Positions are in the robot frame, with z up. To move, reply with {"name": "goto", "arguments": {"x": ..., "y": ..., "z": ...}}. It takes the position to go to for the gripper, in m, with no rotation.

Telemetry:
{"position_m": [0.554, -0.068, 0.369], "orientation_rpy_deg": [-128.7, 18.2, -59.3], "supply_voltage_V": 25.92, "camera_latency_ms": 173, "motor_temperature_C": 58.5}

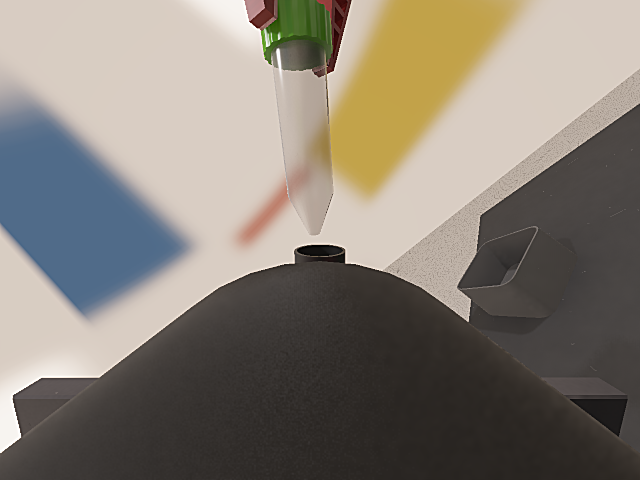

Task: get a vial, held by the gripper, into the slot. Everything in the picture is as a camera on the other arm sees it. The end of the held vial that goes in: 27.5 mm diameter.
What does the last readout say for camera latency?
173 ms
